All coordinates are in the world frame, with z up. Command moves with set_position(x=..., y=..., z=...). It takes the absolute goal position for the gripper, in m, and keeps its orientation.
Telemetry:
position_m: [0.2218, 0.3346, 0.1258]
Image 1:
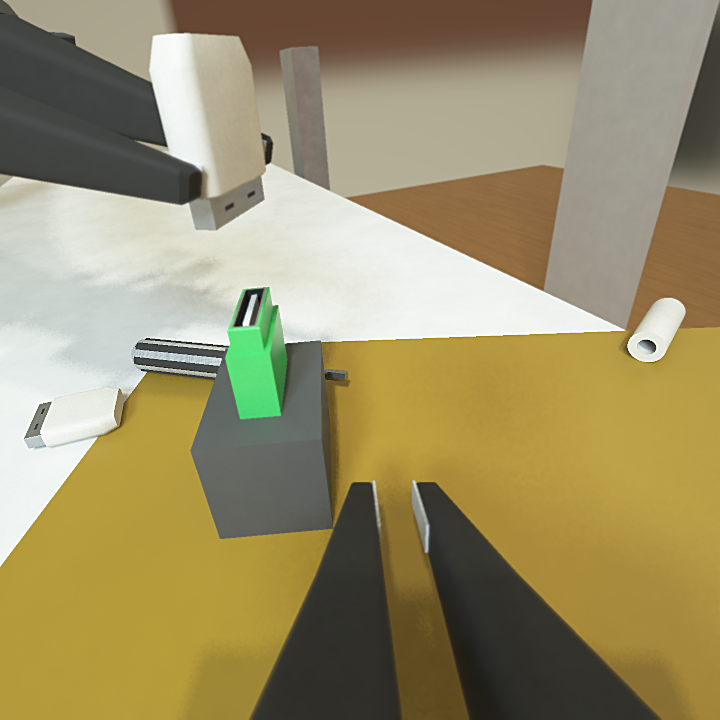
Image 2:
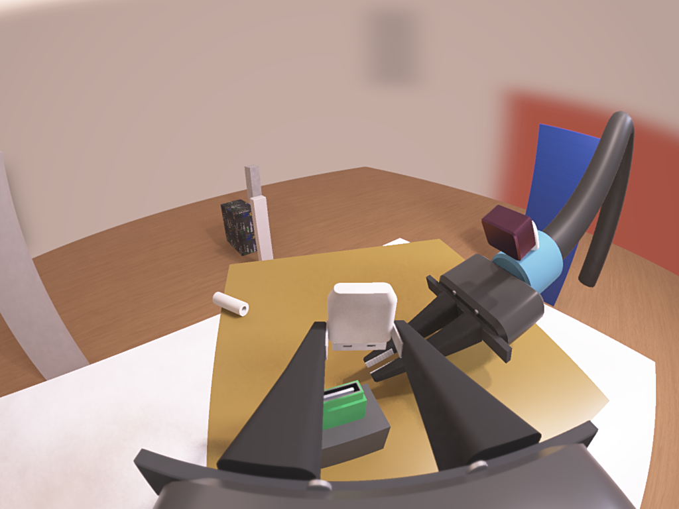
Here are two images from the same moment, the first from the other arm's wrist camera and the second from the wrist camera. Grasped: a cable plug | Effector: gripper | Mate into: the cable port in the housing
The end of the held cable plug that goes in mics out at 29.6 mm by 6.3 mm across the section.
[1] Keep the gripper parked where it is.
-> set_position(x=0.2218, y=0.3346, z=0.1258)
